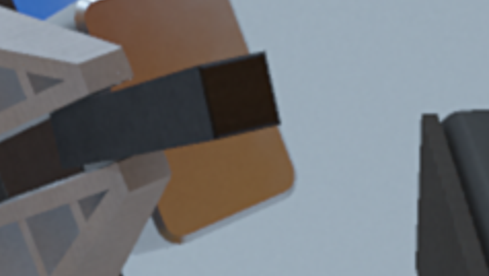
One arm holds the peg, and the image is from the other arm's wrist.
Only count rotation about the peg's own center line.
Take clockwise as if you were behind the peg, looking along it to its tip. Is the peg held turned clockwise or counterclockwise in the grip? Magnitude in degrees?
counterclockwise, 8.2°
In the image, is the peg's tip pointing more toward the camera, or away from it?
toward
